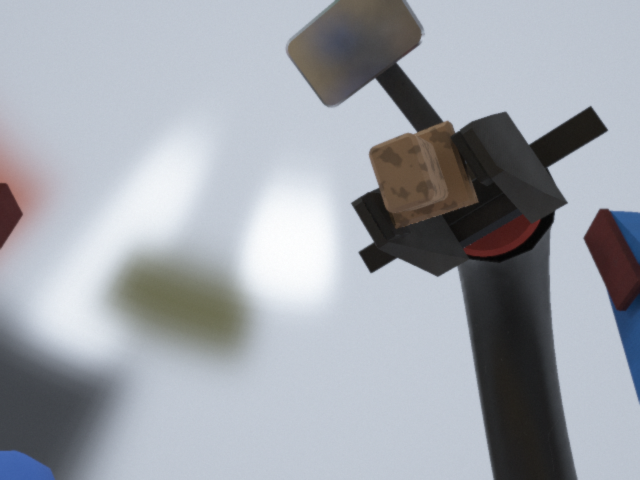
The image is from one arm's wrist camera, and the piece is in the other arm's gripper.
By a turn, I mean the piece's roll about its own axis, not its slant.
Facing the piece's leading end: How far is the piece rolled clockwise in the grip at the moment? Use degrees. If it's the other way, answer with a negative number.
14
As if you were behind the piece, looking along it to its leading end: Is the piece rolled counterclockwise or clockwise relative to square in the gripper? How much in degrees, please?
Counterclockwise, 14°
